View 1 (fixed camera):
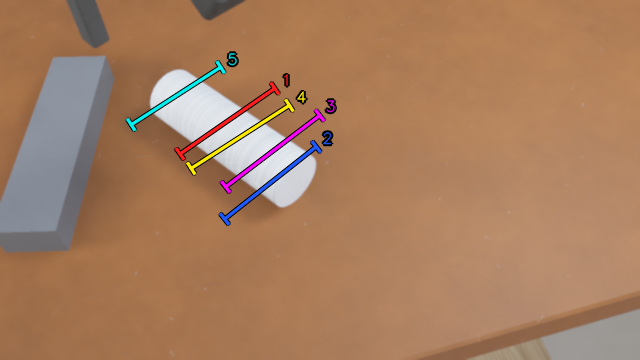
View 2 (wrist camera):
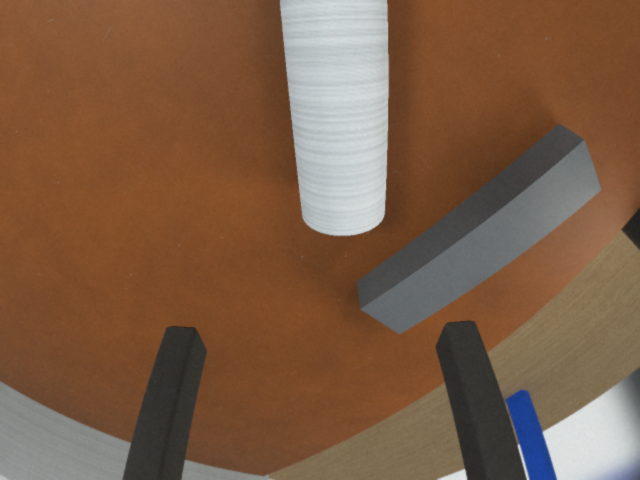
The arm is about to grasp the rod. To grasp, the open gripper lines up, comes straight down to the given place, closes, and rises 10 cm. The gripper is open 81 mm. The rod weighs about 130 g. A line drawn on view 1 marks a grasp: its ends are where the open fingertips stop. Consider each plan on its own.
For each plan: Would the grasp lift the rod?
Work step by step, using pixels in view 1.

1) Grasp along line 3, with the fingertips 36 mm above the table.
Open fingertips: (225, 186) and (319, 115)
Way in: clear.
The fingers overlap it by 2 mm from their tips.
They meet a corner or a slope.
That's too steep for friction to hold.
Answer: No.

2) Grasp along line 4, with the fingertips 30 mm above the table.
Open fingertips: (191, 168) and (289, 105)
Way in: clear.
The fingers overlap it by 8 mm from their tips.
They meet a corner or a slope.
That's too steep for friction to hold.
Answer: No.
